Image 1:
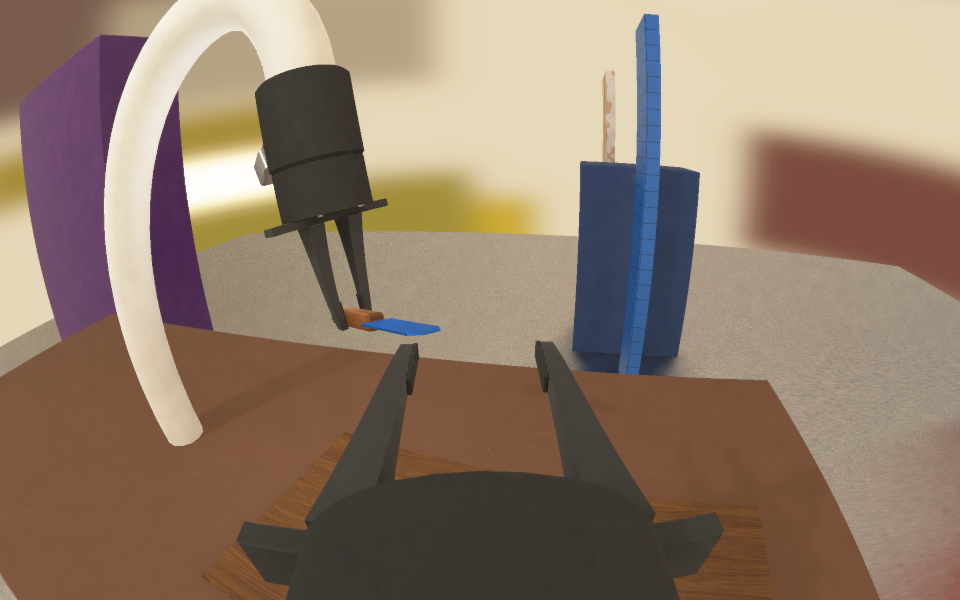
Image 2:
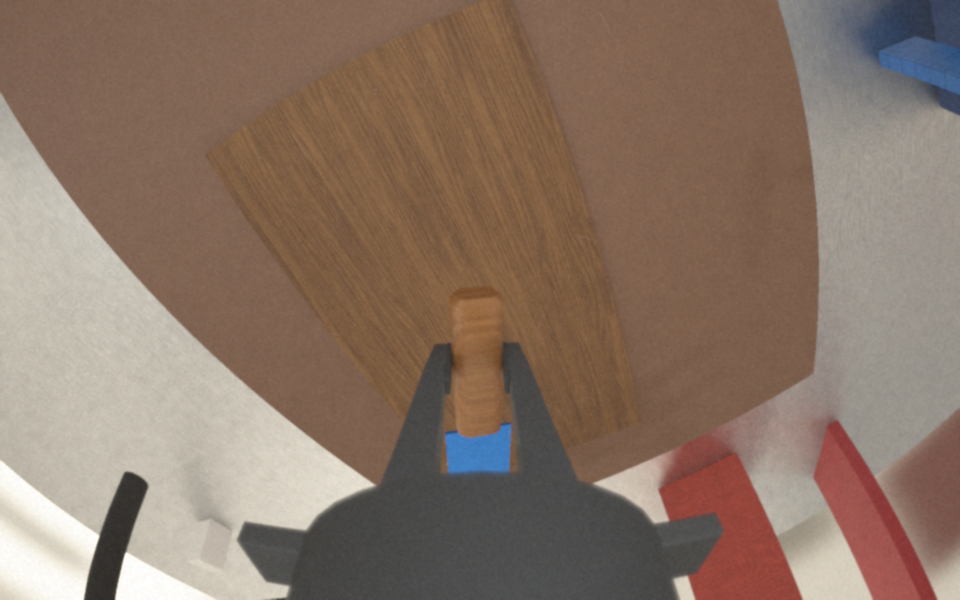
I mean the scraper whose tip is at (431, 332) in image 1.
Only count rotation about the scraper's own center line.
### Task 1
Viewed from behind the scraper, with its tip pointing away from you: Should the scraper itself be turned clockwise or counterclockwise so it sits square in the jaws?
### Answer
Clockwise
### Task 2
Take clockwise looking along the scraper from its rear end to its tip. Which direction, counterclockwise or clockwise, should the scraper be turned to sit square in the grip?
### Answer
Clockwise
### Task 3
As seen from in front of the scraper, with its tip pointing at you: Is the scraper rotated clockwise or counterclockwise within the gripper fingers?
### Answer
Clockwise
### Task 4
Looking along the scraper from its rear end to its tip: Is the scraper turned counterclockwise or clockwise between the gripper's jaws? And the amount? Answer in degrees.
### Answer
Counterclockwise, 11°
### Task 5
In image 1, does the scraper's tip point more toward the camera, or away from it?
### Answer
Toward
